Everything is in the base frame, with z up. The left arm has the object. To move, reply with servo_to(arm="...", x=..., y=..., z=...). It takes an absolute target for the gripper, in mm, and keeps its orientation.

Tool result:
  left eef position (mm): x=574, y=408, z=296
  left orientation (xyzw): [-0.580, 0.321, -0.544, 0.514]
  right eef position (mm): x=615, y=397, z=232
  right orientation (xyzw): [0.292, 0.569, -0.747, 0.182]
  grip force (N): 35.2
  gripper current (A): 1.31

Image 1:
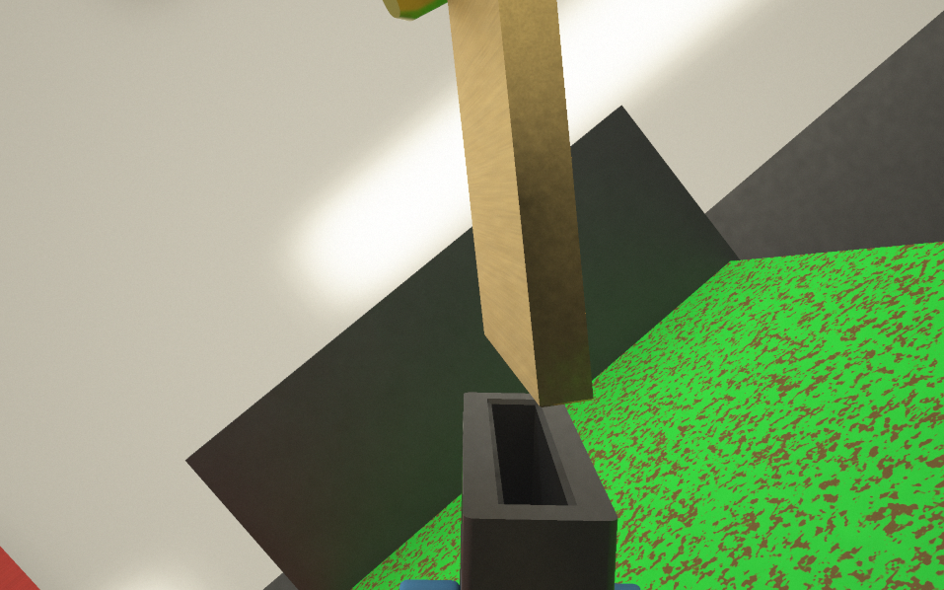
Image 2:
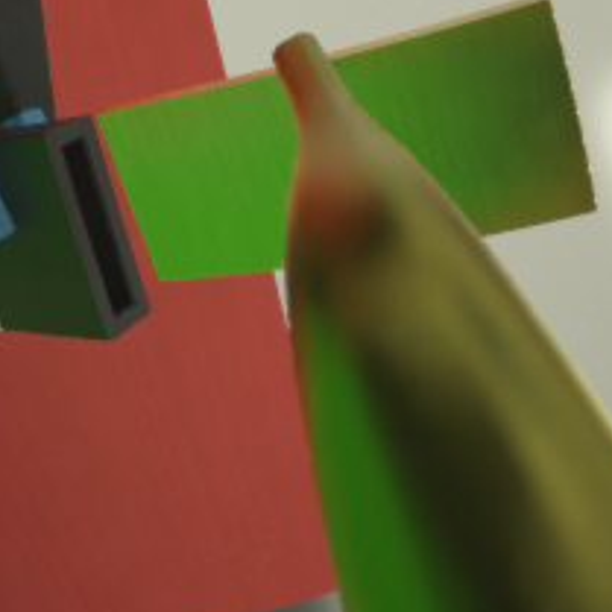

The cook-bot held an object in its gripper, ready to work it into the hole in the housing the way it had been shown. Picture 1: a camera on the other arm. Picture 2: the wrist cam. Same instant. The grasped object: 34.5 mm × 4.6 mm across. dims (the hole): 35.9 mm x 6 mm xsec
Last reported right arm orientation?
[0.292, 0.569, -0.747, 0.182]

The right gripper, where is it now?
x=615, y=397, z=232

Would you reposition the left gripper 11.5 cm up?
servo_to(arm="left", x=574, y=408, z=411)
